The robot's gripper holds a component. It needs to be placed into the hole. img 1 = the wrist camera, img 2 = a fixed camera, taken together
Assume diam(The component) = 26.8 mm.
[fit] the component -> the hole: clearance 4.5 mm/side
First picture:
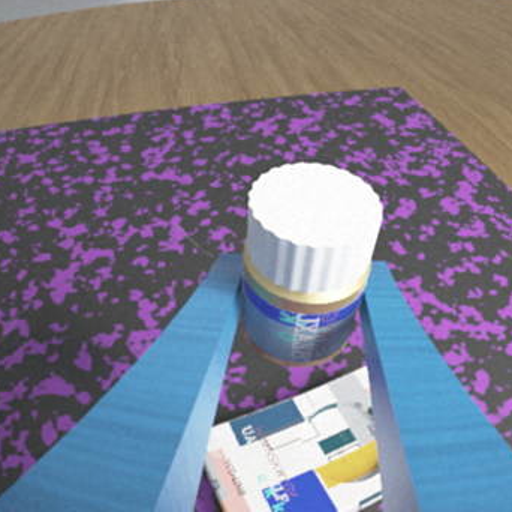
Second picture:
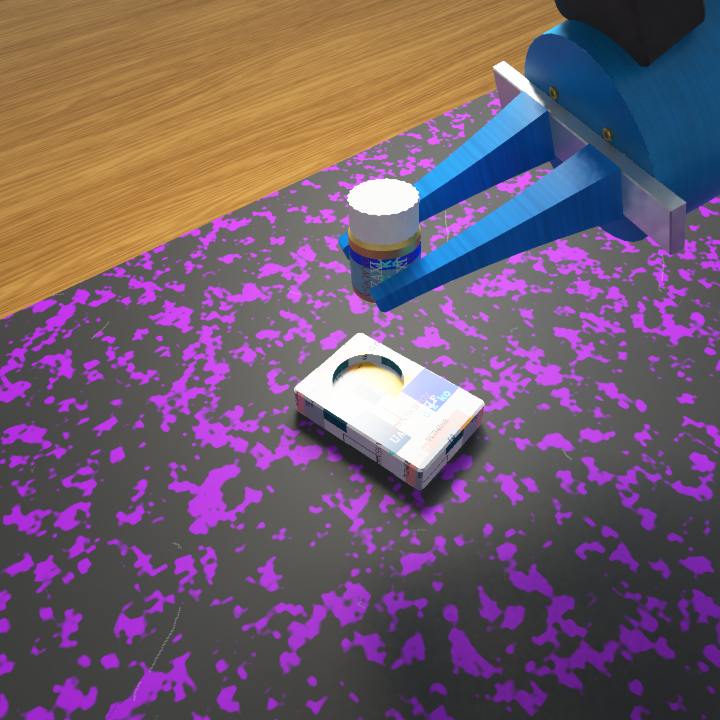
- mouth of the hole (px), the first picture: (347, 440)
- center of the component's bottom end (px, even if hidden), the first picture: (295, 325)
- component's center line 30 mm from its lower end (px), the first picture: (310, 238)
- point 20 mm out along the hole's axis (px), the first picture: (354, 420)
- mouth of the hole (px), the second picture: (368, 380)
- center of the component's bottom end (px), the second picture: (386, 287)
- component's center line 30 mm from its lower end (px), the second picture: (383, 220)
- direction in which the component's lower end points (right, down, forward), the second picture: [0.05, 0.73, 0.68]
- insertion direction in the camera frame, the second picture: [0.02, 0.68, 0.73]
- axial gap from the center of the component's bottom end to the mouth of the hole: 77 mm
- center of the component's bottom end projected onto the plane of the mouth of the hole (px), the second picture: (385, 411)
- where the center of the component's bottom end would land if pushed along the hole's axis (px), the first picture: (290, 439)
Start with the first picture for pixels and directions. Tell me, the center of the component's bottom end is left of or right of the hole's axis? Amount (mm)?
left, 21 mm
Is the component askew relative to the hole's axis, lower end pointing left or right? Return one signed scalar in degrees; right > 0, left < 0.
-4
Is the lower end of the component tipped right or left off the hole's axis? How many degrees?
left, 4°
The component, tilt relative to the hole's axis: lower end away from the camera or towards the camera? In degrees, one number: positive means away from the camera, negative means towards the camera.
-1
